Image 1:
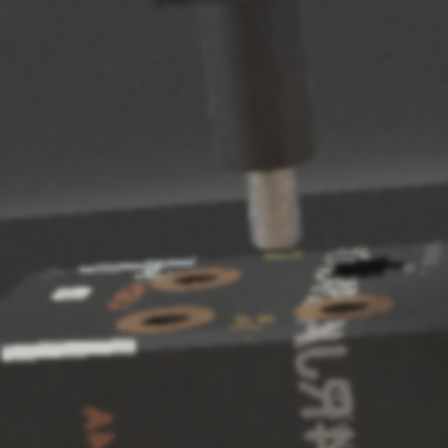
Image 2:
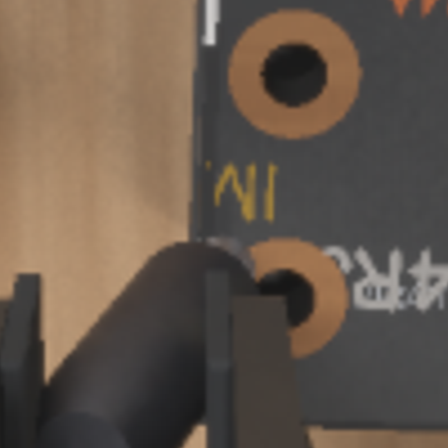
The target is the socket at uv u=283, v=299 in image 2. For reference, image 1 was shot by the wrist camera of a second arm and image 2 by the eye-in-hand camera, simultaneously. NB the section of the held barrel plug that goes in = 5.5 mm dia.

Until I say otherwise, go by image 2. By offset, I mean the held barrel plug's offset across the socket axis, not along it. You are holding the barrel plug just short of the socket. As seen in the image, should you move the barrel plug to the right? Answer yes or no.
Yes
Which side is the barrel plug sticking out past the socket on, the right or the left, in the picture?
left
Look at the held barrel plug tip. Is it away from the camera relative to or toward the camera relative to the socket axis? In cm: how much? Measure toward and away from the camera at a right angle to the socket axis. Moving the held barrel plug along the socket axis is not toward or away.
toward, 0.68 cm
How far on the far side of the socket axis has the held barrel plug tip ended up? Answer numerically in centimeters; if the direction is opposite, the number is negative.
-0.68
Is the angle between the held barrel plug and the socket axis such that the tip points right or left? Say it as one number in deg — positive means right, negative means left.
13.8
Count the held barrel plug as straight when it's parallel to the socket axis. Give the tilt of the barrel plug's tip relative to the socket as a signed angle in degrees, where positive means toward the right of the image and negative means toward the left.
+13.8°
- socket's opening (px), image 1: (344, 307)
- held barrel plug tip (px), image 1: (277, 244)
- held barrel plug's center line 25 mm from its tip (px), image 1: (253, 31)
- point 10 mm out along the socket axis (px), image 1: (336, 223)
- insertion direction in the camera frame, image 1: [0.08, 0.97, 0.24]
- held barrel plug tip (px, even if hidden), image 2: (227, 263)
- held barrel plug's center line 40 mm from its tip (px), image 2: (101, 433)
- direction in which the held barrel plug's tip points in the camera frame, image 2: [0.23, -0.33, 0.92]
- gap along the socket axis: 0.91 cm
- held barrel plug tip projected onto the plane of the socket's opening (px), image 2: (225, 232)
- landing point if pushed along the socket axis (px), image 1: (285, 322)
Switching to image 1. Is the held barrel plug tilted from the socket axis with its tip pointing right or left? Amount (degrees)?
right, 0.6°
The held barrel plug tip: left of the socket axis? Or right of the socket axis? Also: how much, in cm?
left, 0.69 cm
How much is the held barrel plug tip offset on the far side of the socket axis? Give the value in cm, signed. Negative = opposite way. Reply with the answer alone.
-0.47
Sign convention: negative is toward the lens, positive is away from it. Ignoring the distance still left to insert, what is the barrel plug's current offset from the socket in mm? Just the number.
-4.7
